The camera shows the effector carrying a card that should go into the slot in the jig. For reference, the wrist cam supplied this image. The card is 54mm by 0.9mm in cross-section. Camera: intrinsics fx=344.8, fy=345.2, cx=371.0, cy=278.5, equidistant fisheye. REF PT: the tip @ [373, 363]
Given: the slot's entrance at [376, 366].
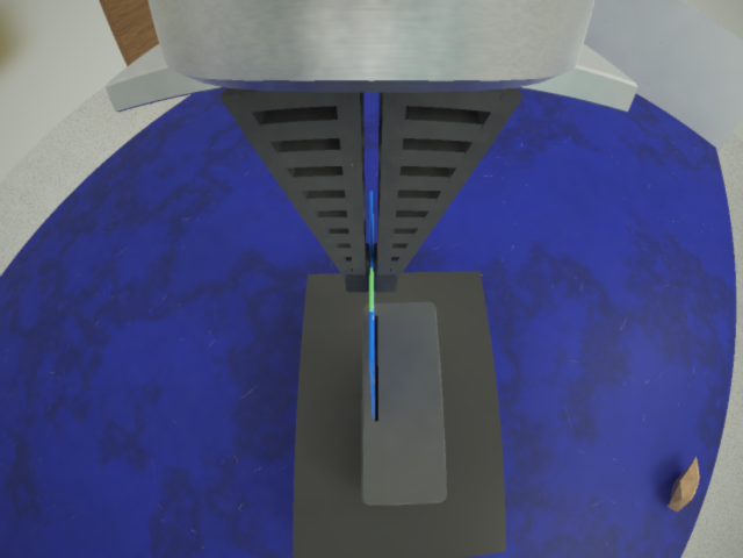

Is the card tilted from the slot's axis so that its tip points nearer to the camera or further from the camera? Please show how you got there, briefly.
Tip at [373, 363]
50 mm back along its center line: [372, 320]
If it were straight, that would be at [369, 325]
The difference has a component of 5.2 px further from the camera
At about 2.62 px/mm, that's 5.2 / 2.62 = 2.0 mm
Its back end leans asin(2.0 / 50) = 2° that way, so its tip points nearer to the camera
Final answer: Nearer
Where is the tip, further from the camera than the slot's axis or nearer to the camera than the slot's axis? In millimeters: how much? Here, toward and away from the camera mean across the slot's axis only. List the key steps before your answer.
Tip at [373, 363], slot at [376, 366]
Gap along the axis ≈ 3.1 mm
Pushed straight in, it lands at [373, 365]
Its miss has a component of 1.2 px further from the camera
Scale that way ≈ 1.94 px/mm
Offset = 1.2 / 1.94 = 0.6 mm
Final answer: 0.6 mm further
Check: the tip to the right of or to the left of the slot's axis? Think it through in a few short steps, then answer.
Tip at [373, 363], slot at [376, 366]
Gap along the axis ≈ 3.1 mm
Pushed straight in, it lands at [373, 365]
Its miss has a component of 2.7 px to the left
Scale that way ≈ 2.03 px/mm
Offset = 2.7 / 2.03 = 1.3 mm
Final answer: Left
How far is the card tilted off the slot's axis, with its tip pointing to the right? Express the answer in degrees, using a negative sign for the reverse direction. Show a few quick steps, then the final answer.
Tip at [373, 363]
50 mm back along its center line: [372, 320]
If it were straight, that would be at [369, 325]
The difference has a component of 3.4 px to the right
At about 2.84 px/mm, that's 3.4 / 2.84 = 1.2 mm
Its back end leans asin(1.2 / 50) = 1° that way, so its tip points to the left
Final answer: -1
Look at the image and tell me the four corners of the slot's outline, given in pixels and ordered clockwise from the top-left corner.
[374, 316], [377, 316], [378, 420], [374, 420]
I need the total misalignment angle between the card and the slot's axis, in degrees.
3
